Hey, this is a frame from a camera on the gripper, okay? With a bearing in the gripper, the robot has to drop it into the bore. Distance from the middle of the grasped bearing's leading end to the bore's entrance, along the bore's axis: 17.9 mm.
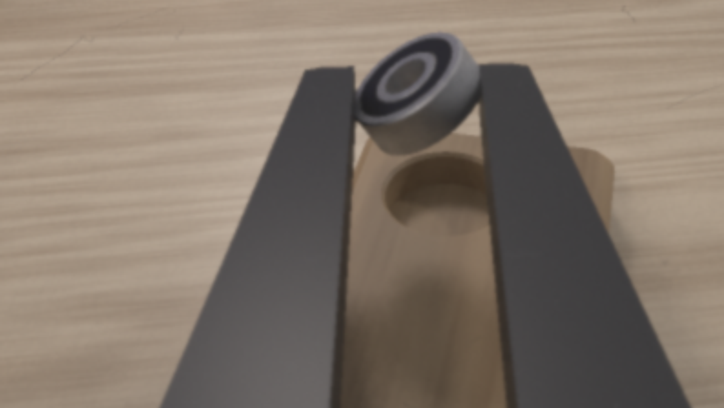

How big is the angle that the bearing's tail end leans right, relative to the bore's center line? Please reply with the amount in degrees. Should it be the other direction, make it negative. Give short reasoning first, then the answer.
Lower end at [429, 107]
10 mm back along its center line: [385, 51]
If it were straight, that would be at [428, 40]
The difference has a component of 43.2 px left
At about 8.22 px/mm, that's 43.2 / 8.22 = 5.3 mm
Its tail end leans asin(5.3 / 10) = 32° that way, so its lower end points right
Answer: -32

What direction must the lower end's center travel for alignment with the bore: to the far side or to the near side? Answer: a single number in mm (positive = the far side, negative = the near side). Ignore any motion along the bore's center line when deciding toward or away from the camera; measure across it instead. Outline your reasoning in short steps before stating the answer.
Lower end at [429, 107], bore at [445, 191]
Gap along the axis ≈ 17.9 mm
Pushed straight in, it lands at [430, 214]
Its miss has a component of 23.1 px to the near side
Scale that way ≈ 4.84 px/mm
Offset = 23.1 / 4.84 = 4.8 mm
Answer: 4.8

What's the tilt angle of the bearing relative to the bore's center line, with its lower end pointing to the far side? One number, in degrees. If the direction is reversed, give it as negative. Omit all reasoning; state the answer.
0

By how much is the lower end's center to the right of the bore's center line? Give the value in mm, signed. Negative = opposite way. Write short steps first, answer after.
Lower end at [429, 107], bore at [445, 191]
Gap along the axis ≈ 17.9 mm
Pushed straight in, it lands at [430, 214]
Its miss has a component of 14.8 px left
Scale that way ≈ 7.32 px/mm
Offset = 14.8 / 7.32 = 2.0 mm
Answer: -2.0

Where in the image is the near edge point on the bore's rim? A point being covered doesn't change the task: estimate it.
[446, 233]

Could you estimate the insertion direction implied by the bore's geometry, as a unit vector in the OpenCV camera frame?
[0.01, 0.85, 0.53]

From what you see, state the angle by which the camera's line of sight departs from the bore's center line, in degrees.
50°

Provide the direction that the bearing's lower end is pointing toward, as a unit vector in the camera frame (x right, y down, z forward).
[0.53, 0.72, 0.45]

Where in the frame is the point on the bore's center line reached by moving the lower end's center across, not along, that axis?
[445, 85]

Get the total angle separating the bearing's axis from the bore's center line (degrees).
32°
